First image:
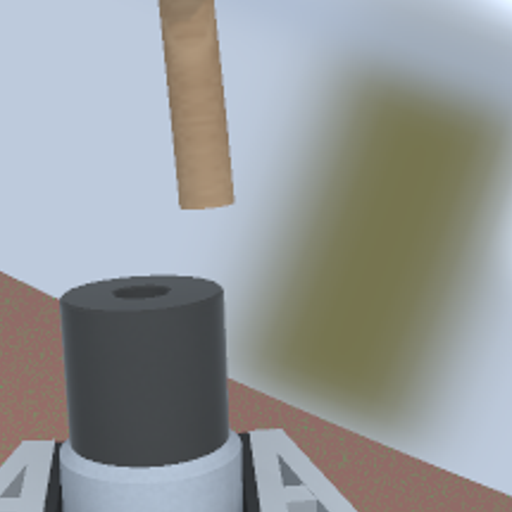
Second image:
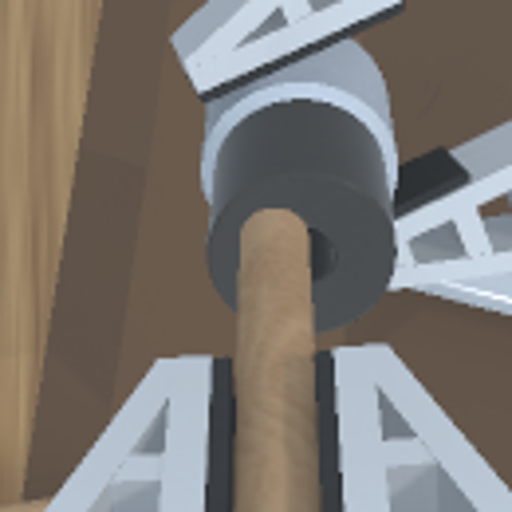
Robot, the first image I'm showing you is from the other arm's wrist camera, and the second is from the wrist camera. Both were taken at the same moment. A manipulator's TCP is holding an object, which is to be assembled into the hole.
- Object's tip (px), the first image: (207, 205)
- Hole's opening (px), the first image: (141, 291)
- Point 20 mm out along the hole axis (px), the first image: (131, 133)
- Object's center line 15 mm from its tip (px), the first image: (195, 84)
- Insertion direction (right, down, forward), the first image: [0.07, 1.00, 0.00]
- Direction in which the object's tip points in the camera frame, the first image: [0.10, 0.99, 0.00]
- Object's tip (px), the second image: (274, 237)
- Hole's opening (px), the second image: (302, 257)
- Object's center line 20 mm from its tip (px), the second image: (275, 350)
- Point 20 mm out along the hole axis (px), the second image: (304, 356)
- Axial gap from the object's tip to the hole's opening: 10.5 mm
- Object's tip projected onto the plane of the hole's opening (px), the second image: (274, 190)
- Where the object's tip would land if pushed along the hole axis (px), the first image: (211, 287)

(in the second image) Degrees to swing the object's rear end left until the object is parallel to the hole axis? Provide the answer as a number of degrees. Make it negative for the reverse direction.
1

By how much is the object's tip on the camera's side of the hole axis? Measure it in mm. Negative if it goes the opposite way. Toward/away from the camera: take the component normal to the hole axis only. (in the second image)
8.3

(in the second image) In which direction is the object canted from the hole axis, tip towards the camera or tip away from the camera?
Towards

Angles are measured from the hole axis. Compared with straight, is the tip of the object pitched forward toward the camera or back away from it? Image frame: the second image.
The tip is pitched forward toward the camera.
